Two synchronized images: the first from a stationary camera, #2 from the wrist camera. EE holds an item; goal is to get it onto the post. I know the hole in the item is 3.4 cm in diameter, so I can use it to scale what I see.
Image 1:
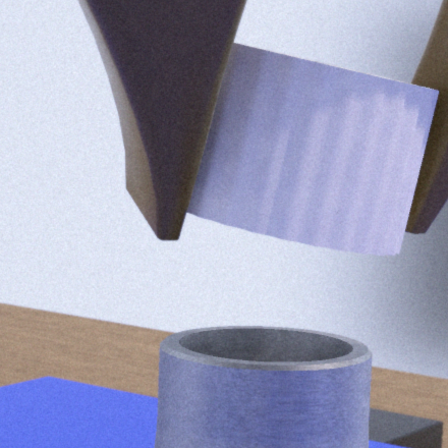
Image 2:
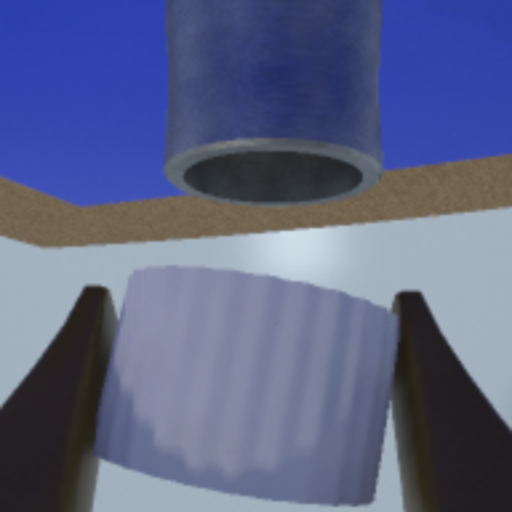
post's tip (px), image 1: [266, 344]
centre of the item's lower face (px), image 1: [275, 222]
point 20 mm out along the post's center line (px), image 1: [271, 215]
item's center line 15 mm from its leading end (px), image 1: [297, 127]
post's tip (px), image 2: [273, 180]
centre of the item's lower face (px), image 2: [263, 306]
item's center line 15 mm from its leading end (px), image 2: [244, 408]
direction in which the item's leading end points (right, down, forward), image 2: [0.18, -0.89, 0.41]
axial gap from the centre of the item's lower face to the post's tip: 18.7 mm
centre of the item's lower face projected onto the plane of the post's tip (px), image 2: [265, 182]
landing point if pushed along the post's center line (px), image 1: [269, 342]
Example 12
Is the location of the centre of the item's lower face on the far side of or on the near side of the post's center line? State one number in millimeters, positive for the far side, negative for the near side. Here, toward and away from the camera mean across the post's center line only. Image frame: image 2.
0.9
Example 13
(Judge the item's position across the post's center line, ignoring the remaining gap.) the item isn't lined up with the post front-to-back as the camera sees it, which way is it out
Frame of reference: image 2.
back, away from the camera
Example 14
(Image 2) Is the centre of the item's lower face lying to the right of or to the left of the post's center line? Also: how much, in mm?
1.2 mm left
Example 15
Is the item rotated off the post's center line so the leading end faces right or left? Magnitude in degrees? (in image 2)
9° right
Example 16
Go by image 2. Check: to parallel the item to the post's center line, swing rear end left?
no
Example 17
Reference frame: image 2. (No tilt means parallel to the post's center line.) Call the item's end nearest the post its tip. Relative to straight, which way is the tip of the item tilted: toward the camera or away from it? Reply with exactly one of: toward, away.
away
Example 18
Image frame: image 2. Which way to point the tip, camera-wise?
Toward the camera.
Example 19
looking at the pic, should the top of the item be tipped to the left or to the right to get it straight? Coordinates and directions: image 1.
left
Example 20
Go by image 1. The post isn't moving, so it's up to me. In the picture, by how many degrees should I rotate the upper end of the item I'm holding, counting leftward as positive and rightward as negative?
11°
